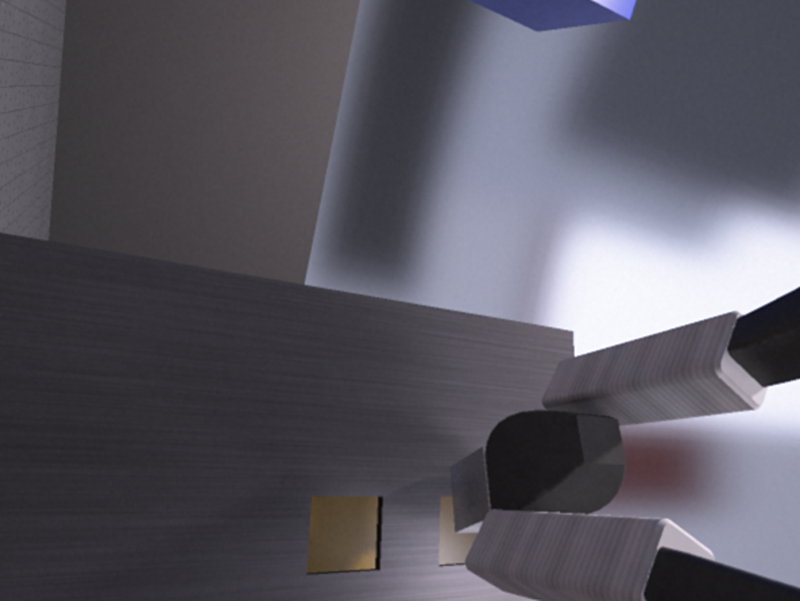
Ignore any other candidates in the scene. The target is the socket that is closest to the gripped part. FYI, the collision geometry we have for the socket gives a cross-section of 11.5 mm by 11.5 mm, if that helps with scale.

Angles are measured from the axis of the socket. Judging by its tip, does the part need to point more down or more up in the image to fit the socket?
up
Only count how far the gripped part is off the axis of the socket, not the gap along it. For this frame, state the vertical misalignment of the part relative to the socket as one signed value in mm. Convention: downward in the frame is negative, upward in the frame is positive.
+5.1 mm
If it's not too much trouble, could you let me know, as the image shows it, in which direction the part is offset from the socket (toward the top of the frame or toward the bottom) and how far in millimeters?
Toward the top of the frame, 5.1 mm
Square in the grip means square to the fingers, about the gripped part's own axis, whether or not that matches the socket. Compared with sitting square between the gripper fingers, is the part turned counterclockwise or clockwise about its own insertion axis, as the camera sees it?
Counterclockwise
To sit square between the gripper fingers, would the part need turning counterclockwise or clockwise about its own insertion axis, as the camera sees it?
Clockwise
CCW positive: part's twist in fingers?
+29°
